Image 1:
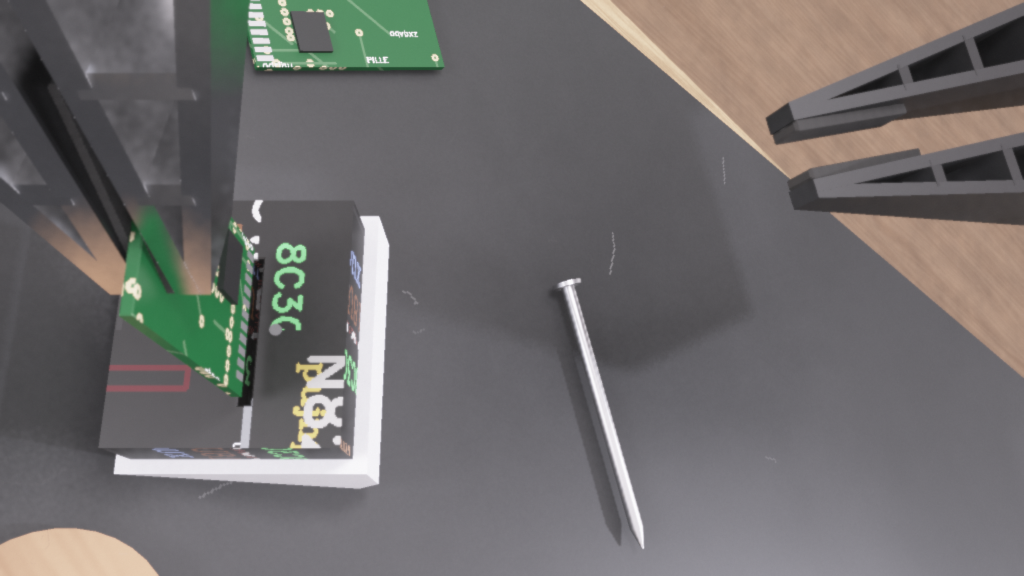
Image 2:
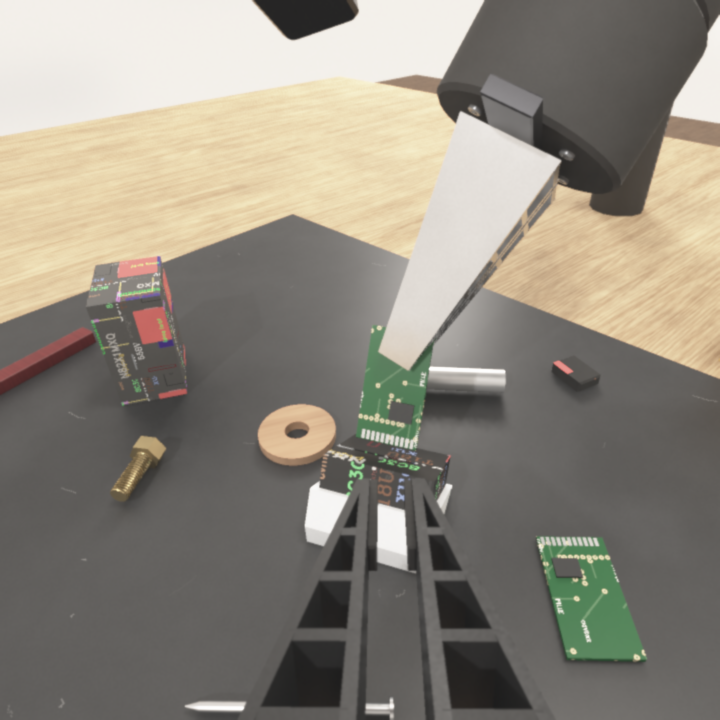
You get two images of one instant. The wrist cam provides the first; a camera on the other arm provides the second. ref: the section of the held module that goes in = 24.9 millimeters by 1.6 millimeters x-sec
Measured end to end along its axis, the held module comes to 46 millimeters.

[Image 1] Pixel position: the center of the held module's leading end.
(243, 321)
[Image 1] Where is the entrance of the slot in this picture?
(250, 330)
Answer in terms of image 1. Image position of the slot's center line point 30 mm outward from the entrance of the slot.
(193, 271)
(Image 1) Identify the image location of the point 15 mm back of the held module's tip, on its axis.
(216, 293)
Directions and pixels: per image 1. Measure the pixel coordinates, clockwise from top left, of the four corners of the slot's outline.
(250, 258), (263, 258), (250, 405), (237, 405)
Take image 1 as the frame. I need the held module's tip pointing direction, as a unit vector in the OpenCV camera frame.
[-0.01, 0.31, 0.95]
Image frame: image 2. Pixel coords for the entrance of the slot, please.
(383, 456)
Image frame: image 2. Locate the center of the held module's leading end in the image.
(385, 443)
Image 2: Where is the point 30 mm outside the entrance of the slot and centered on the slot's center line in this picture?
(395, 382)
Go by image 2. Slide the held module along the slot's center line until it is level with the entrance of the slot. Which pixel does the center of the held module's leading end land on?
(383, 456)
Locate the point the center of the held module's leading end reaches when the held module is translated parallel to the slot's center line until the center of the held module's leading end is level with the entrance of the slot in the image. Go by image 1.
(251, 330)
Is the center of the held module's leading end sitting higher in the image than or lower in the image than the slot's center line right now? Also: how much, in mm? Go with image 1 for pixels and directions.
0 mm
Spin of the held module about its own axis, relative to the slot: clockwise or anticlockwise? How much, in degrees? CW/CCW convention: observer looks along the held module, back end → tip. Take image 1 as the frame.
0°
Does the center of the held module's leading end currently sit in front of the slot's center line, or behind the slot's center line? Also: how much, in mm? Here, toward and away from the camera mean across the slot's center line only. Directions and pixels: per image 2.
0 mm
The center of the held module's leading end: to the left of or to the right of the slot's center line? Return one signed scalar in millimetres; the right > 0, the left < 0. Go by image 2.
0
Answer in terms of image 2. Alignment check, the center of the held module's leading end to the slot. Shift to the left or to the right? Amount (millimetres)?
0 mm
